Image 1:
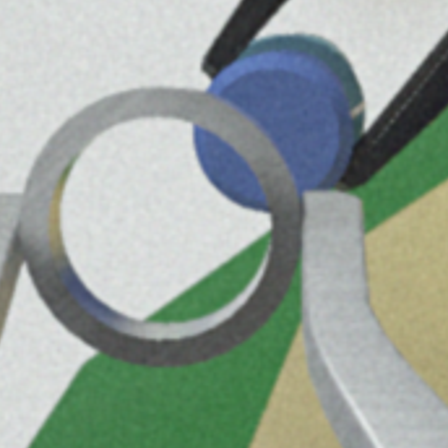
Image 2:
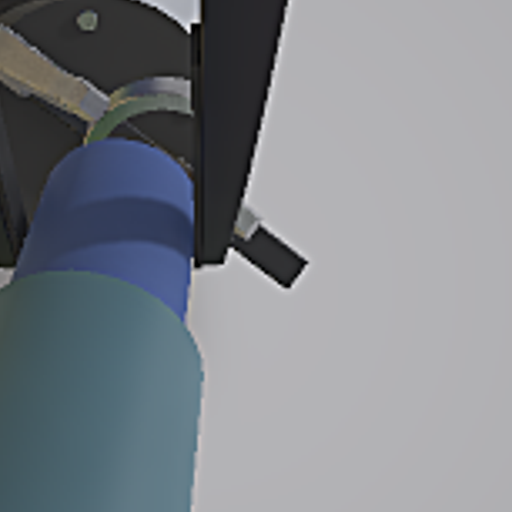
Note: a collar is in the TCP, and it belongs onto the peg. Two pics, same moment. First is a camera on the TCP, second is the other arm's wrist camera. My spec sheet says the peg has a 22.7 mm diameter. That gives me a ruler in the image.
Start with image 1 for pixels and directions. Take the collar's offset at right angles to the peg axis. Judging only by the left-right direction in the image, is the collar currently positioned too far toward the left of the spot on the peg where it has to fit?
Yes

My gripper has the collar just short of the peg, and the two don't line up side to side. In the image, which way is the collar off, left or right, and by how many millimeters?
Left, 10 mm

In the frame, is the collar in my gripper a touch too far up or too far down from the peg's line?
down

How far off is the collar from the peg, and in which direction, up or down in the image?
6 mm down

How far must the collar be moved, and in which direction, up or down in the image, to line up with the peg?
6 mm up
